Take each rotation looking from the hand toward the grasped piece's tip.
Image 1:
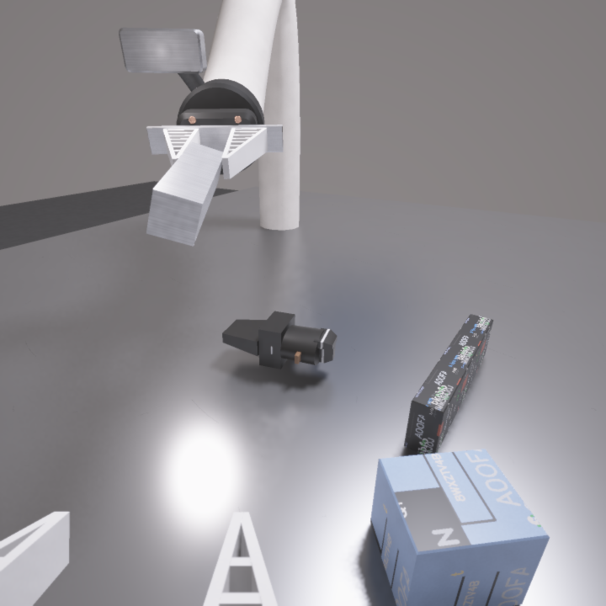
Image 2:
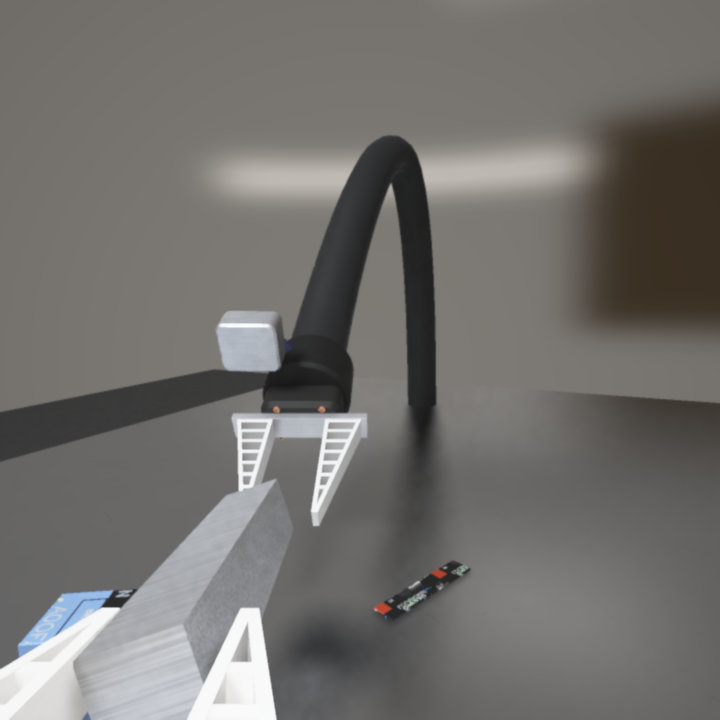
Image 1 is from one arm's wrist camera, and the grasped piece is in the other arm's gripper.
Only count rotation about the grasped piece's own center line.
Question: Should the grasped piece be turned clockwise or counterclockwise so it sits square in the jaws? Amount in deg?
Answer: 19° clockwise

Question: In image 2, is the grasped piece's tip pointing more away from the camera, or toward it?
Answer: away

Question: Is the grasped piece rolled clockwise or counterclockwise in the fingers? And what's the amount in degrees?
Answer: 19° counterclockwise

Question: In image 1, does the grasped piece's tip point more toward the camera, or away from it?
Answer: toward
